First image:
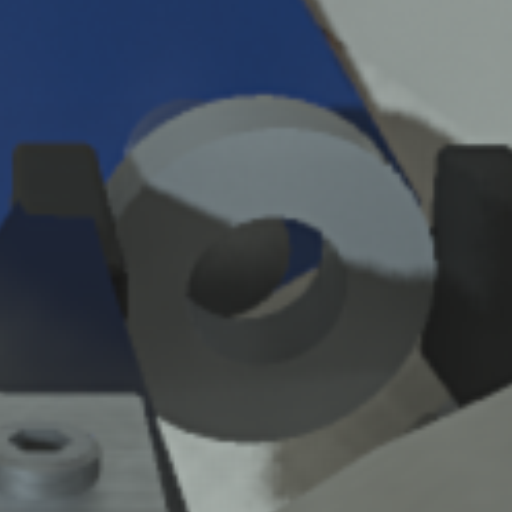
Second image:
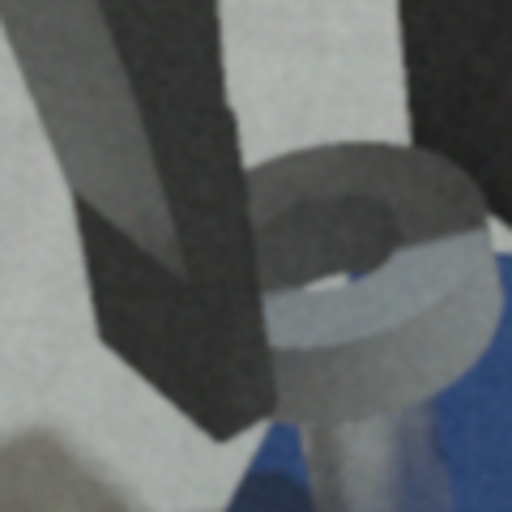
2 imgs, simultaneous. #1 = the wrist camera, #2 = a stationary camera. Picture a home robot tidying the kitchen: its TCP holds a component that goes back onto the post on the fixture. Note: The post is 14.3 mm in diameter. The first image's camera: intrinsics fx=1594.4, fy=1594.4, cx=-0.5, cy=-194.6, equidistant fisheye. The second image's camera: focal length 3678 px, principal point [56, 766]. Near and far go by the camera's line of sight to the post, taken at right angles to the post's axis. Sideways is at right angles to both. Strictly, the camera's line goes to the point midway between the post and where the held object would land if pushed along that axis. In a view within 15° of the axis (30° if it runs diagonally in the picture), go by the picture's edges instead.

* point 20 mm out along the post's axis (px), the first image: [247, 340]
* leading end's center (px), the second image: [344, 321]
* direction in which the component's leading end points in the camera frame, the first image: [-0.02, -0.11, 0.99]
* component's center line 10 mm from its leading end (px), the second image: [327, 242]
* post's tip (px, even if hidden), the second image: [354, 335]
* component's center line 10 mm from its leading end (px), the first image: [267, 291]
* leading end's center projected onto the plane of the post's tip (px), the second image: [350, 355]
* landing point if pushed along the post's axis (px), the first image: [242, 233]
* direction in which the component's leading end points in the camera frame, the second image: [0.22, 0.68, 0.70]
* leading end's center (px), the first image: [248, 249]
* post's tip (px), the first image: [218, 254]
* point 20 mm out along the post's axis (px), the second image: [326, 174]
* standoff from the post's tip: 4.3 mm
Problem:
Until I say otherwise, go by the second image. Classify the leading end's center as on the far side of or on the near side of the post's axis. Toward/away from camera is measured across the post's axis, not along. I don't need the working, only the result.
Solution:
near side
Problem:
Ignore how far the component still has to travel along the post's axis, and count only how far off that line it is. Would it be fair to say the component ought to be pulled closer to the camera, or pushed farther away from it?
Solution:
pushed
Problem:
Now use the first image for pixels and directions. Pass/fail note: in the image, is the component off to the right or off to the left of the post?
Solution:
Off to the right
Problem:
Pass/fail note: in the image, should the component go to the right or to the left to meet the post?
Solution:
To the left
